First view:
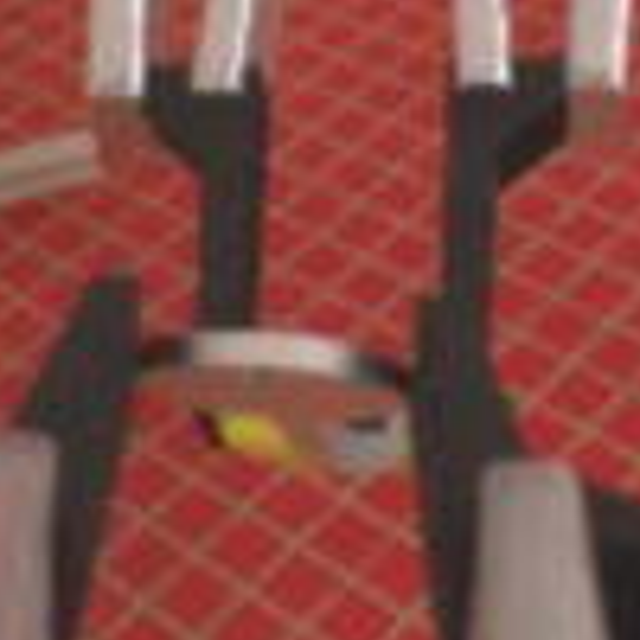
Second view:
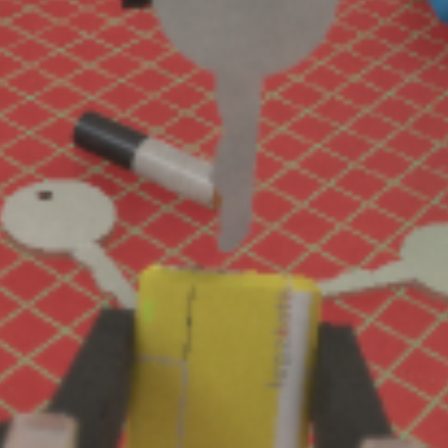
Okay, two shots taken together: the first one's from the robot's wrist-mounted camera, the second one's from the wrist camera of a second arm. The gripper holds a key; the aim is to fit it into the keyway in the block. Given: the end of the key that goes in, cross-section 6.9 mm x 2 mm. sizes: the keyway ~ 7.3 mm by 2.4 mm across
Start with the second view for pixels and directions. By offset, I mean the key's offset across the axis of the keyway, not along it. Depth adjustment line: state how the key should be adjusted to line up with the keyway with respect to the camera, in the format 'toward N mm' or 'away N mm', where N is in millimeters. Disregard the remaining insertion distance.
toward 3.6 mm
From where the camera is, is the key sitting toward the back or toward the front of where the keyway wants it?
back
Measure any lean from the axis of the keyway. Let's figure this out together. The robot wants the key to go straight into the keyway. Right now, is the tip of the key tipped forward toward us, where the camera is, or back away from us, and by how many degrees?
Back away from us, 6 degrees.
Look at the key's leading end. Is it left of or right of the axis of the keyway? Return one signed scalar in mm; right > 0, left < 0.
3.2
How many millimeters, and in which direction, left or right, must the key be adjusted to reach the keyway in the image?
3.2 mm, left
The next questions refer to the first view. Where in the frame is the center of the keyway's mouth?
(359, 421)
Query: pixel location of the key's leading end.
(329, 449)
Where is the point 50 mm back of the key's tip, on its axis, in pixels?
(254, 354)
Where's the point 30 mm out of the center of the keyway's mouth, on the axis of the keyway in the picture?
(320, 395)
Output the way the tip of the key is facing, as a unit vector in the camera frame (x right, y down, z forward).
[0.17, 0.31, 0.93]
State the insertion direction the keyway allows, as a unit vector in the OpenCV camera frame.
[0.18, 0.21, 0.96]
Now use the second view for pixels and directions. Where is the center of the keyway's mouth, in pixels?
(201, 269)
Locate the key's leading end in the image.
(225, 250)
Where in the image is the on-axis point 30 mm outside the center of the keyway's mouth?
(219, 62)
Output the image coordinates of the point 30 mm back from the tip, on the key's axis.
(241, 45)
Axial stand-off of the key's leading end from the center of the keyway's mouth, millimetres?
2.9 mm
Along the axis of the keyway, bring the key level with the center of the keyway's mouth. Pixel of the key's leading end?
(223, 269)
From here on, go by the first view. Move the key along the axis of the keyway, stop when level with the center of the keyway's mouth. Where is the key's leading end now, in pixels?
(332, 451)
